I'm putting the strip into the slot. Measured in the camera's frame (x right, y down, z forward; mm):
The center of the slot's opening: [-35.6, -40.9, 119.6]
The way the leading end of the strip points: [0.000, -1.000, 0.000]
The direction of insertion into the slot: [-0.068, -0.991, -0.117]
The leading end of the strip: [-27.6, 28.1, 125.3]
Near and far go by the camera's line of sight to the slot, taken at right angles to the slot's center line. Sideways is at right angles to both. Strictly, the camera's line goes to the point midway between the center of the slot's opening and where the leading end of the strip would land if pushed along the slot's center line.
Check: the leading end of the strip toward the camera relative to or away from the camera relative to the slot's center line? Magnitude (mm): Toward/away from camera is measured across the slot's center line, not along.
Toward, 3.2 mm
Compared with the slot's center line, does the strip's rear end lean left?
Yes
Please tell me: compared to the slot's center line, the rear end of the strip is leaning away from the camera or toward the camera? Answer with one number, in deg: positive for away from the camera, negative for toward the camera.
-6
